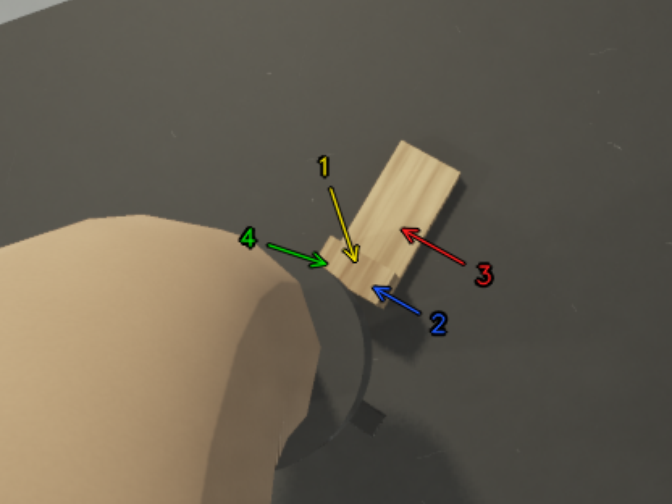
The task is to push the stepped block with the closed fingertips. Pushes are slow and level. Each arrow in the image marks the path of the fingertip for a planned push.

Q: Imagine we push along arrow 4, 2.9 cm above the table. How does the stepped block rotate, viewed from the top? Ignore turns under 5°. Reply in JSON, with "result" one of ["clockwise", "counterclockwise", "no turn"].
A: {"result": "counterclockwise"}
